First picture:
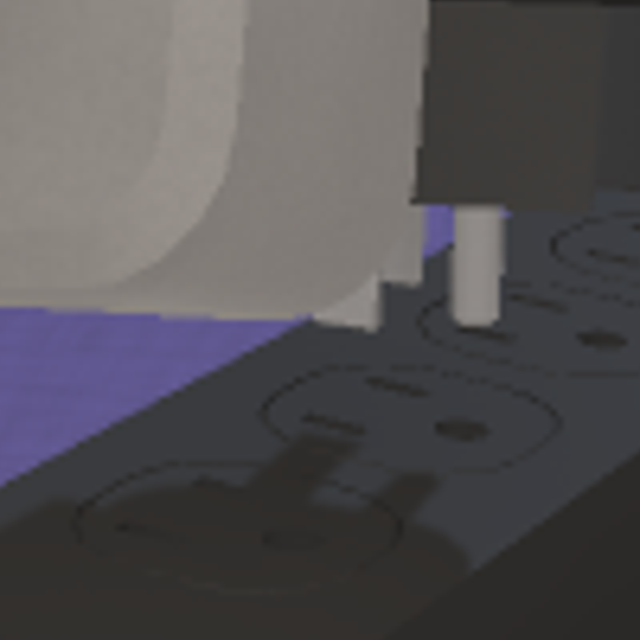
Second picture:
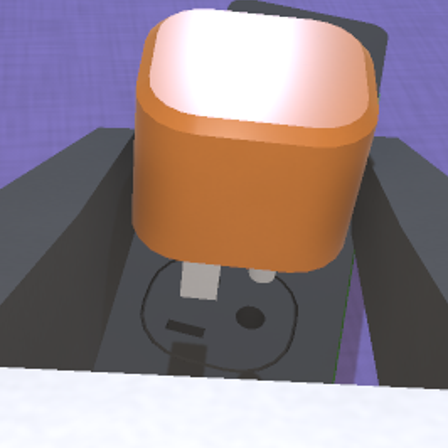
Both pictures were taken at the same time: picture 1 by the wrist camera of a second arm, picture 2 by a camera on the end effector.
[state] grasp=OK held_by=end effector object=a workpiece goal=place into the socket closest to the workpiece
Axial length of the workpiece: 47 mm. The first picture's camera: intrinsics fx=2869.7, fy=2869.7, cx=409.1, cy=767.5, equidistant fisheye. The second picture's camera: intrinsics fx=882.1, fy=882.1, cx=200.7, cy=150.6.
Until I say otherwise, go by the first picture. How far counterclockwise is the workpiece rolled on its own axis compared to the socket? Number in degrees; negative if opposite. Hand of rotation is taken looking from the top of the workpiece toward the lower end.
10
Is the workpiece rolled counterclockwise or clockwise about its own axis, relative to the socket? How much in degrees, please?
Counterclockwise, 10°
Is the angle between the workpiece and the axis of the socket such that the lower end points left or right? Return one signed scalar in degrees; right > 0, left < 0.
1
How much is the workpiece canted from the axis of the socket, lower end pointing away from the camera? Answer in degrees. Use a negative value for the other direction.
2
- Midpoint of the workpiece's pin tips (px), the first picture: [418, 310]
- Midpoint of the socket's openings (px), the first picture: [410, 416]
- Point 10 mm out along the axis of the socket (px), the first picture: [415, 324]
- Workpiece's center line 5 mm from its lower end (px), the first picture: [419, 264]
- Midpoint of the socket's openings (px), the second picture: [220, 309]
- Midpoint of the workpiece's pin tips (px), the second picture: [229, 271]
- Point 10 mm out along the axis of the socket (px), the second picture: [225, 274]
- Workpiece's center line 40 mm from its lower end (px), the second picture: [254, 99]
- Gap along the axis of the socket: 11.8 mm
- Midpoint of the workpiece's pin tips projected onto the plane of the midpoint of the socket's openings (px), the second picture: [222, 313]
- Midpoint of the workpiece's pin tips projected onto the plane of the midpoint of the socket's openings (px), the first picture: [412, 420]
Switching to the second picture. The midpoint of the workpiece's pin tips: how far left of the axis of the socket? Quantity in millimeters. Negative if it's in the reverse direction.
-0.5
